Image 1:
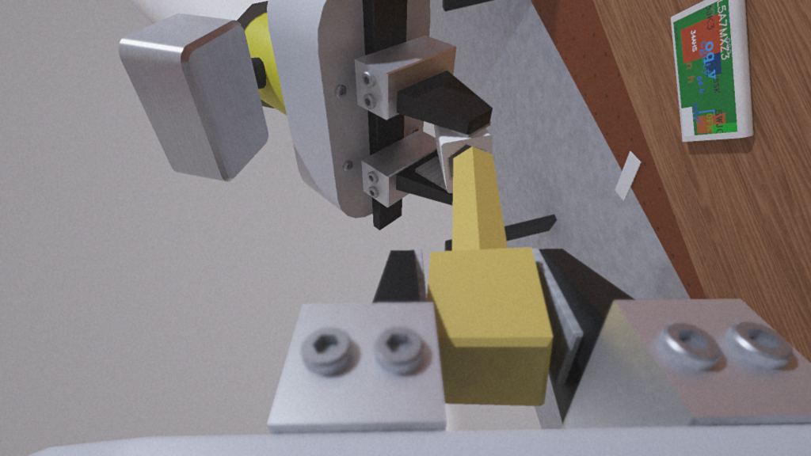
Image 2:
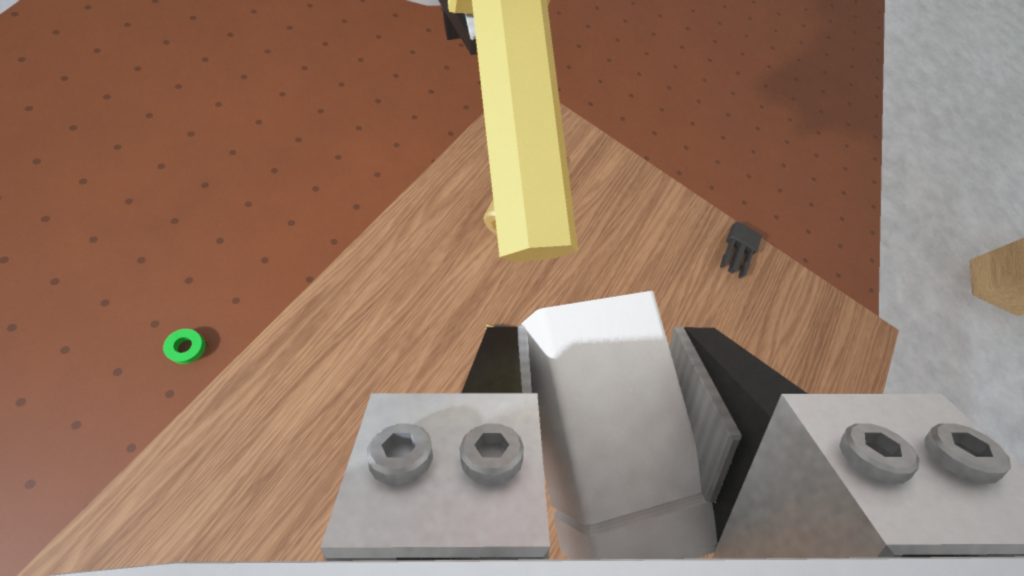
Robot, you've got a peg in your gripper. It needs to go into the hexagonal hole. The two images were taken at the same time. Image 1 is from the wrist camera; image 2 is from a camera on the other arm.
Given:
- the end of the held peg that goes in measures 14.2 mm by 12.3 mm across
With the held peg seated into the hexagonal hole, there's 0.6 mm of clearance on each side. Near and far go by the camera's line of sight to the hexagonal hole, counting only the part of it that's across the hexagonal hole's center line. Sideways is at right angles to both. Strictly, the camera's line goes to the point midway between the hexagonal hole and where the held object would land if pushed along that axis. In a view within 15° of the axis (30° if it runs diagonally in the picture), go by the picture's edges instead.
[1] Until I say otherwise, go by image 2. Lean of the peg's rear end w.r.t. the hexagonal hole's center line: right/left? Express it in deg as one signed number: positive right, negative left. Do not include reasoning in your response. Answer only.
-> 6
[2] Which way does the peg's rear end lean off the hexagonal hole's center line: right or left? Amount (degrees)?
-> right, 6°
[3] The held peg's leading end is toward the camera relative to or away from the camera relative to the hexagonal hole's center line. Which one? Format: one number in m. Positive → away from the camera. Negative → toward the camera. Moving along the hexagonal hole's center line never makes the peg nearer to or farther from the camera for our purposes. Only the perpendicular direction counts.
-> -0.001
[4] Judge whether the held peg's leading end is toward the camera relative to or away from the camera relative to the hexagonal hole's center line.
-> toward
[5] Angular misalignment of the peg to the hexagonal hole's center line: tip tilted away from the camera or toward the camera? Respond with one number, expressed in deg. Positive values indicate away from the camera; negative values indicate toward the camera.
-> 6
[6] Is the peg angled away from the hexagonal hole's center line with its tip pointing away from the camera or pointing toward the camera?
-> away
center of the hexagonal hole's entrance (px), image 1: [468, 165]
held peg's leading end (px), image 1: [473, 166]
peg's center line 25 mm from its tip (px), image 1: [476, 211]
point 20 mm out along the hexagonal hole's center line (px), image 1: [478, 191]
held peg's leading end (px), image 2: [539, 254]
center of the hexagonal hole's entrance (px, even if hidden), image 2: [579, 312]
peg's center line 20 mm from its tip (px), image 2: [526, 143]
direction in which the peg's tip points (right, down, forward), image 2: [0.11, 0.99, -0.11]
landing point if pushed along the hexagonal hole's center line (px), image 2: [554, 316]
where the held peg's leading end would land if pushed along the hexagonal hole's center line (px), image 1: [467, 153]
